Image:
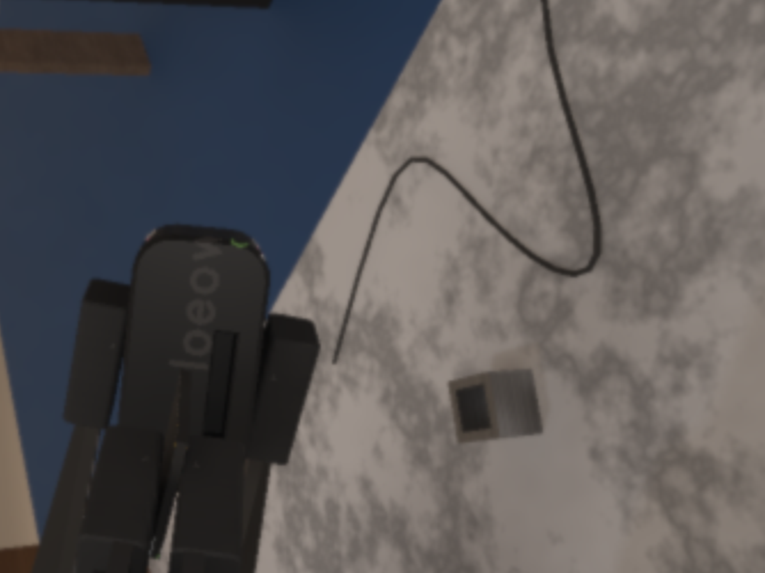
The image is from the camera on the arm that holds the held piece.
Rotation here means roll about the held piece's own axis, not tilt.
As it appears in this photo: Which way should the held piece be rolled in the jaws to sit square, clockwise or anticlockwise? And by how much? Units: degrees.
anticlockwise, 6°
